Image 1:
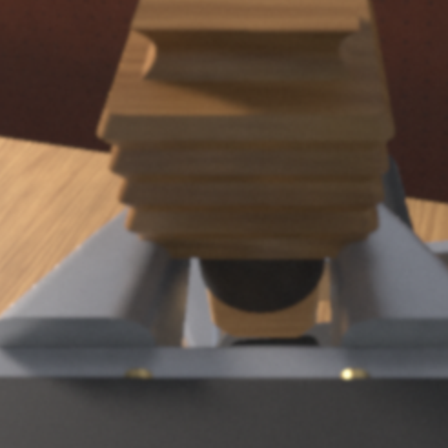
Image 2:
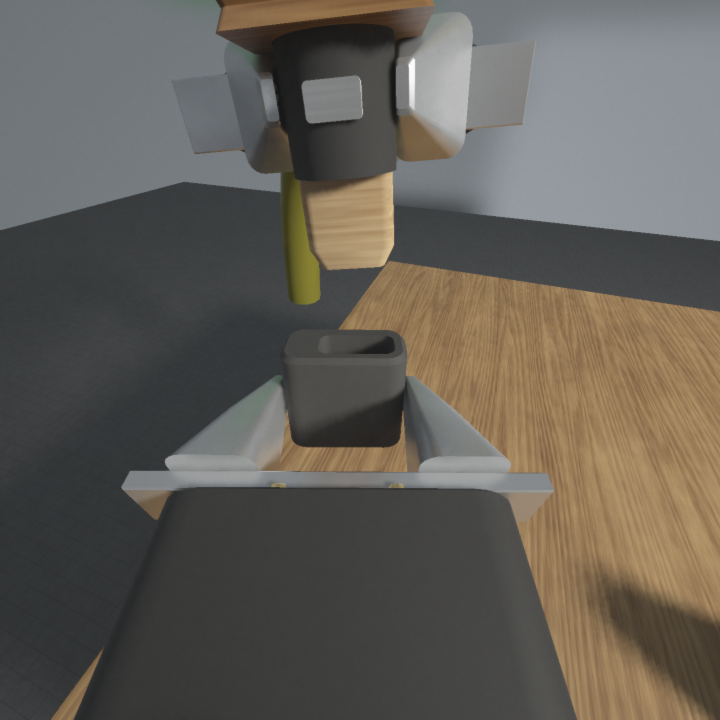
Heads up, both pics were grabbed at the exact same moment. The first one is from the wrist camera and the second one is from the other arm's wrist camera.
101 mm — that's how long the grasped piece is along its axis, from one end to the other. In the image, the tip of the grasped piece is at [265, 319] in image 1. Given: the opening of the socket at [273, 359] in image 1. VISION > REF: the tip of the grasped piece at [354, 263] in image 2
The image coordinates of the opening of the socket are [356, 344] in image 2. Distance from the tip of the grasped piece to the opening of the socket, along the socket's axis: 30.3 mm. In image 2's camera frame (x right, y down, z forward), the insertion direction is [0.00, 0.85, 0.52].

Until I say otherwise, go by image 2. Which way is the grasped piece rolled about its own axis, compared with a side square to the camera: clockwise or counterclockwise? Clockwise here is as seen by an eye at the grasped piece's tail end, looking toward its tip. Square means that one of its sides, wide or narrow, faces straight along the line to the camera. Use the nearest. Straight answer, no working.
Clockwise

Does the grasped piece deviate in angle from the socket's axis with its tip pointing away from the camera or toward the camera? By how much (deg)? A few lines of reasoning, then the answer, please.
If it were straight, the grasped piece would be seen about 73° from end-on
It's seen about 71° from end-on
Its tail end leans 73 - 71 = 2° toward the camera, so its tip points away from the camera
=> Away, 2°

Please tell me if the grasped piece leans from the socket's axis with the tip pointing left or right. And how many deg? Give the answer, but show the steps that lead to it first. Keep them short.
Tip at [354, 263]
50 mm back along its center line: [336, 75]
If it were straight, that would be at [352, 76]
The difference has a component of 15.8 px left
At about 3.83 px/mm, that's 15.8 / 3.83 = 4.1 mm
Its tail end leans asin(4.1 / 50) = 5° that way, so its tip points right
=> Right, 5°

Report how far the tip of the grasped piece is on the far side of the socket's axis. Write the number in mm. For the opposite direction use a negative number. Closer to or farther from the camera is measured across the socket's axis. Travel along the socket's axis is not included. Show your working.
Image 2: tip at [354, 263], socket at [356, 344]
Image 1: tip at [265, 319], socket at [273, 359]
Let g be the gap along the axis, d the offset away from image 2's camera, and s the offset to the right in image 2
s ≈ -0.8 mm
In image 2 it looks 27.4 mm out along the axis: 0.86 g + 0.5 d = 27.4
In image 1 it looks 10.0 mm out along the axis: 0.41 g - 0.9 d + 0.16 s = 10.0
Solving: g = 30.4 mm, d = 2.6 mm
=> 2.6

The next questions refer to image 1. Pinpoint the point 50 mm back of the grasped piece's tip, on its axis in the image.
[259, 199]

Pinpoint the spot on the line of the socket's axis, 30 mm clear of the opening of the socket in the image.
[262, 311]

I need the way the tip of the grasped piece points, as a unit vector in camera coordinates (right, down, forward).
[0.00, 0.74, 0.67]

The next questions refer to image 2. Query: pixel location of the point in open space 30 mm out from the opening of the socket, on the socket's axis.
[356, 266]

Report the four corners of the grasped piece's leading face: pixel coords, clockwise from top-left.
[325, 260], [384, 256], [384, 266], [321, 270]

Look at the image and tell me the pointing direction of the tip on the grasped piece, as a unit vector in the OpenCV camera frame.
[0.08, 0.83, 0.55]

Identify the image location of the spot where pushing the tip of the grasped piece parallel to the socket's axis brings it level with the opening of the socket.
[354, 340]

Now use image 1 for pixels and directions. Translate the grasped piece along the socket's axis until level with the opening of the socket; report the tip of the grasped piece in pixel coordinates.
[276, 367]

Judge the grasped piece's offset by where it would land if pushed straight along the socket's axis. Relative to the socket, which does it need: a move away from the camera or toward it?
away
